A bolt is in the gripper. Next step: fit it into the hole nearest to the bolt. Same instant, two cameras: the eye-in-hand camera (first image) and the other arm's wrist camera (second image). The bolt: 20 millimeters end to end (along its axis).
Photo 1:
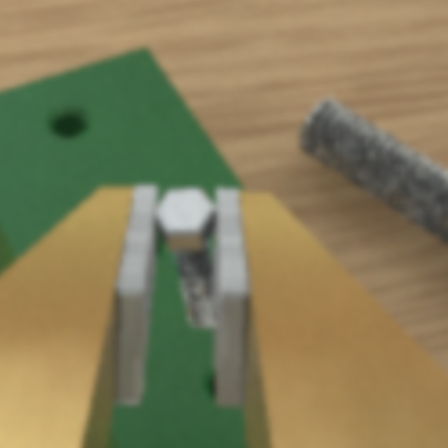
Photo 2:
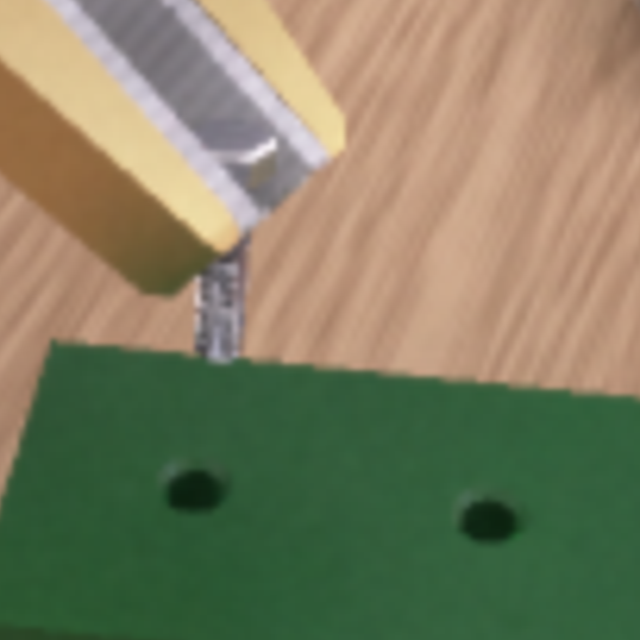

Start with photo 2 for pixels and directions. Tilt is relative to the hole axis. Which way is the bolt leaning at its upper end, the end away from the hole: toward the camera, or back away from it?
Back away from it
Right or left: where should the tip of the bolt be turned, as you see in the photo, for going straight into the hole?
right
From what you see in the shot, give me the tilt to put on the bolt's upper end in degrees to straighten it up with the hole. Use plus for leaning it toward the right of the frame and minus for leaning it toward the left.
-3°
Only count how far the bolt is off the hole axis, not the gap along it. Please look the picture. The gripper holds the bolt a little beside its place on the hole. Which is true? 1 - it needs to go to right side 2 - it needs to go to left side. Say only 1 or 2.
2
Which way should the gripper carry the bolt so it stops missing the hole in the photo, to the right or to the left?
It should carry it to the left.
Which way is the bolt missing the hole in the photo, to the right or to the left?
It's missing it to the right.
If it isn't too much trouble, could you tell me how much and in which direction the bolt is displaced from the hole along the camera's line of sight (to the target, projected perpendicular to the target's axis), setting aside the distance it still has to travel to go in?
2.6 mm away from the camera
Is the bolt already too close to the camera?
No
